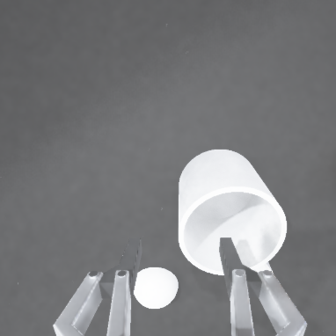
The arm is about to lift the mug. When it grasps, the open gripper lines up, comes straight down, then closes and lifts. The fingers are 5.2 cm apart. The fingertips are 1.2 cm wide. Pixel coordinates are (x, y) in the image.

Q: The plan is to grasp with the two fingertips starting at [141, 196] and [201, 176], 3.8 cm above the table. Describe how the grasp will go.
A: A finger hits the mug on the way in.
